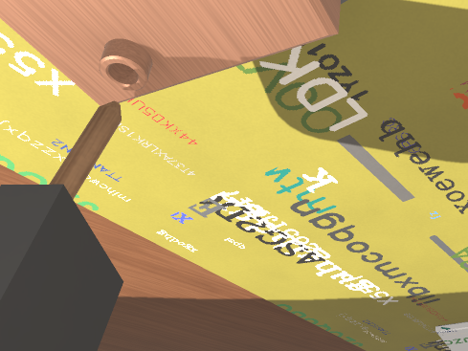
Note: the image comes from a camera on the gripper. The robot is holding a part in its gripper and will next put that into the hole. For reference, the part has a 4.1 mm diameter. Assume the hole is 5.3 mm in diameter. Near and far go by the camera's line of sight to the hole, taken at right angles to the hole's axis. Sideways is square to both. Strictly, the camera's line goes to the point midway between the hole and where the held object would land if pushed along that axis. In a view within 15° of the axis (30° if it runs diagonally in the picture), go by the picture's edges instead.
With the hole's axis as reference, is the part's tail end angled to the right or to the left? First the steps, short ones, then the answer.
Tip at (116, 103)
10 mm back along its center line: (88, 148)
If it were straight, that would be at (103, 146)
The difference has a component of 13.3 px to the left
At about 6.71 px/mm, that's 13.3 / 6.71 = 2.0 mm
Its tail end leans asin(2.0 / 10) = 12° that way, so its tip points to the right
So: Left

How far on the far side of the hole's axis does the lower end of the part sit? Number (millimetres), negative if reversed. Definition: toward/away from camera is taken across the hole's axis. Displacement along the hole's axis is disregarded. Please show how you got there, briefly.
Tip at (116, 103), hole at (122, 75)
Gap along the axis ≈ 10.0 mm
Pushed straight in, it lands at (129, 64)
Its miss has a component of 12.6 px nearer to the camera
Scale that way ≈ 3.59 px/mm
Offset = 12.6 / 3.59 = 3.5 mm
So: -3.5

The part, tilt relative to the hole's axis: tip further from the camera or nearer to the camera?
Nearer

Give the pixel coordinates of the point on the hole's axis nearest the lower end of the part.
(110, 114)
